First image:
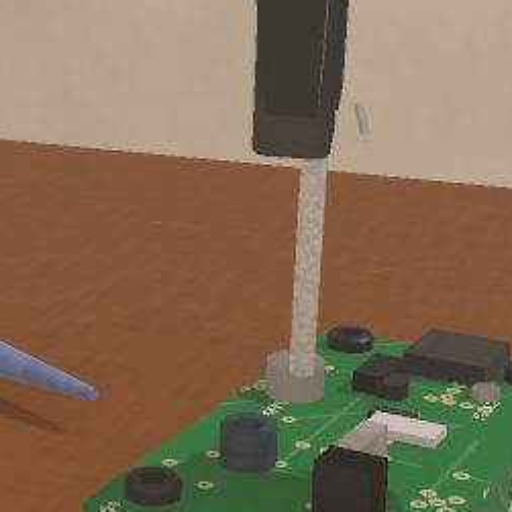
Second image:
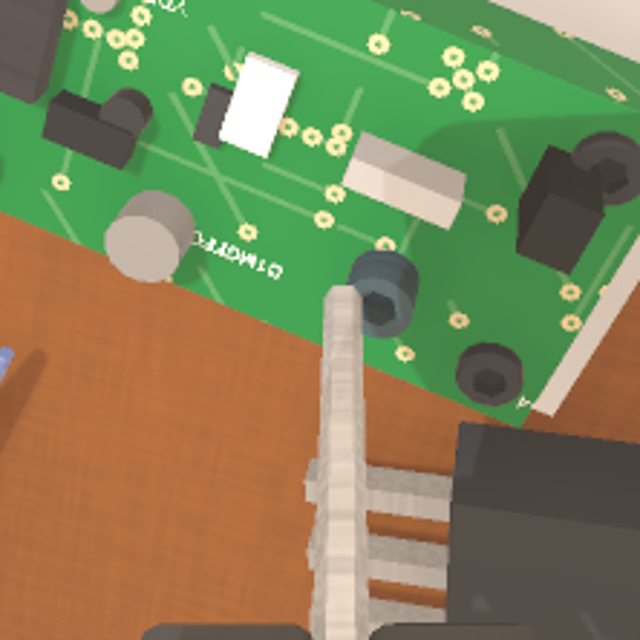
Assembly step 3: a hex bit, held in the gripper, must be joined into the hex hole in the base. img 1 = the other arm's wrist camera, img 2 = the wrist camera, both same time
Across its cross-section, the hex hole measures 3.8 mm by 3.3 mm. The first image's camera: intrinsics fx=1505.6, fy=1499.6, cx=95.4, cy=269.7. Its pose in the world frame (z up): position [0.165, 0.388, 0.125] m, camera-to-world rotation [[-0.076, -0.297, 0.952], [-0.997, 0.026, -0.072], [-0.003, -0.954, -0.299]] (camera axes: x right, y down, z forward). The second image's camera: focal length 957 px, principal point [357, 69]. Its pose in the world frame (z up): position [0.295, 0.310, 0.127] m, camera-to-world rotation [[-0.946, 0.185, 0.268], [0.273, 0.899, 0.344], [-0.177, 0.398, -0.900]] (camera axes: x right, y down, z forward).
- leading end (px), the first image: [301, 371]
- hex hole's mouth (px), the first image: [249, 423]
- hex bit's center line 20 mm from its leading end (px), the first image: [311, 211]
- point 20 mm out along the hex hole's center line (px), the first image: [254, 254]
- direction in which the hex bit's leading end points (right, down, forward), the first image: [0.01, 0.88, 0.47]
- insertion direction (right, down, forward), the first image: [0.00, 0.95, 0.30]
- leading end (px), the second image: [343, 297]
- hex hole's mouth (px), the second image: [376, 309]
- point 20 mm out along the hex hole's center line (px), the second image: [331, 485]
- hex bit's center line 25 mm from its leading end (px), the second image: [341, 556]
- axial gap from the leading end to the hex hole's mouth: 5.9 mm
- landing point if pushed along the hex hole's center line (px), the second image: [355, 255]
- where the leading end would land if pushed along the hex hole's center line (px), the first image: [299, 420]
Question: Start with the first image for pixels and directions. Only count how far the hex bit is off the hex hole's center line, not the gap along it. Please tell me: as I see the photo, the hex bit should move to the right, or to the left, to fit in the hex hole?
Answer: To the left
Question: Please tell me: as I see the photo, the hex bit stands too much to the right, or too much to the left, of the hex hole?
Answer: Too much to the right
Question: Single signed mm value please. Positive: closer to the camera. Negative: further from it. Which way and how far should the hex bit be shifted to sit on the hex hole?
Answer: 1.5
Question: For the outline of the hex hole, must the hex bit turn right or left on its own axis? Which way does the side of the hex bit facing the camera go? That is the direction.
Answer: left
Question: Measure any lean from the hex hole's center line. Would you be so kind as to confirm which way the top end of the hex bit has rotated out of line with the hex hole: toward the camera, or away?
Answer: Toward
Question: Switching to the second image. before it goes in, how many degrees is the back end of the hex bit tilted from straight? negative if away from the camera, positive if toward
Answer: +4°
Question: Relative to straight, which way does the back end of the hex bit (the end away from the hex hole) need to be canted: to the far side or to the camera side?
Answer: Far side
